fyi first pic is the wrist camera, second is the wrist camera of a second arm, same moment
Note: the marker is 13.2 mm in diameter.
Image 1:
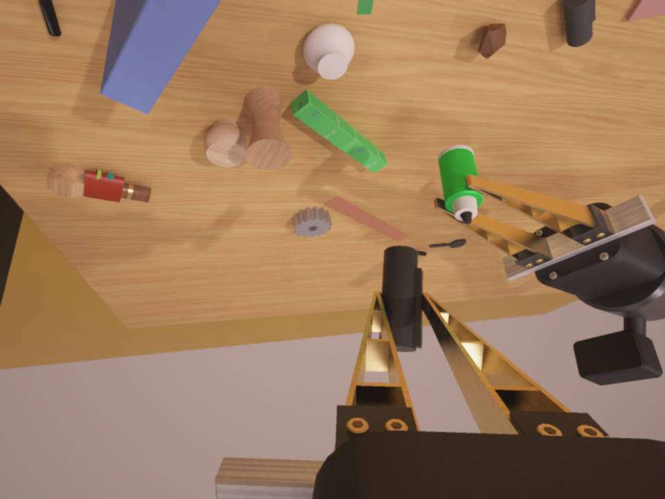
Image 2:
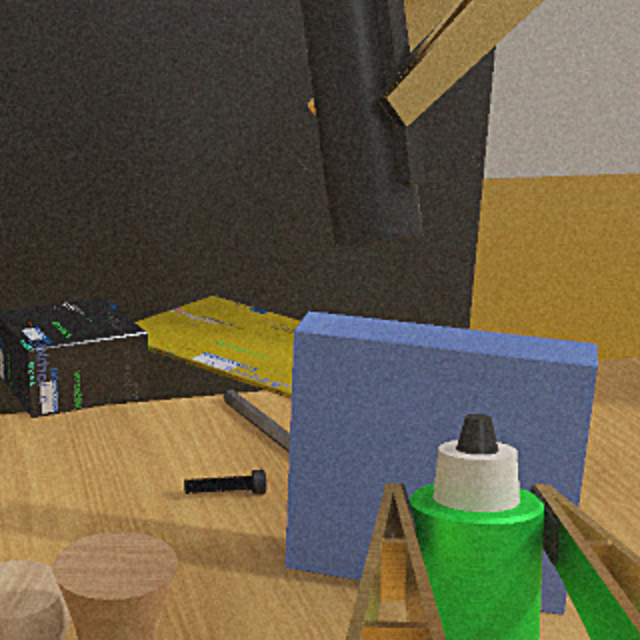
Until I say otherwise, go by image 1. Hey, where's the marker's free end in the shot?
(467, 222)
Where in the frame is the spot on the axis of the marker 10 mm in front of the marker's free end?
(470, 237)
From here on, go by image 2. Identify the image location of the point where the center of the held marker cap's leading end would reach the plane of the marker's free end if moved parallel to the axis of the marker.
(376, 369)
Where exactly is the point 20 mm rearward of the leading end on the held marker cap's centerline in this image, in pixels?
(363, 131)
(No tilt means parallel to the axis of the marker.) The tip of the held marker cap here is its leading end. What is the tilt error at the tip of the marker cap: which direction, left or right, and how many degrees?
Right, 9°
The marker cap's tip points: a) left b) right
b
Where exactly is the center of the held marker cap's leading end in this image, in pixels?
(378, 239)
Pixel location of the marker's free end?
(478, 416)
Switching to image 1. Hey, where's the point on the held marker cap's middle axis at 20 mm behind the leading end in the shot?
(399, 290)
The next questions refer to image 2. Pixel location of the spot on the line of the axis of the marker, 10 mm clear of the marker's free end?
(480, 352)
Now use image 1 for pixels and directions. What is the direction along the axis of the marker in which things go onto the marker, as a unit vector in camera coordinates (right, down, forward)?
[0.03, -0.86, 0.51]
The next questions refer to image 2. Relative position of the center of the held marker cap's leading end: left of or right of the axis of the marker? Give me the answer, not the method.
Left
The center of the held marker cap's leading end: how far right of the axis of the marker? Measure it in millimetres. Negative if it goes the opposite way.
-17.3
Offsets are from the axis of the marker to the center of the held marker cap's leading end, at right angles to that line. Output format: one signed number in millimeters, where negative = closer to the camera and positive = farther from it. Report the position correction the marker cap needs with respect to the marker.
-36.2
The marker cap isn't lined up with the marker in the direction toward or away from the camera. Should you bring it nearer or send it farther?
Nearer
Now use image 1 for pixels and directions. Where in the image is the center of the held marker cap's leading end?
(400, 252)
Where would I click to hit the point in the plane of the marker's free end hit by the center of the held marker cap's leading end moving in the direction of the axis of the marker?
(397, 211)
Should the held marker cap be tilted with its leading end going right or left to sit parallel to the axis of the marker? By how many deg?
6 degrees left
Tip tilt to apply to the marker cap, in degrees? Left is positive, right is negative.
+6°
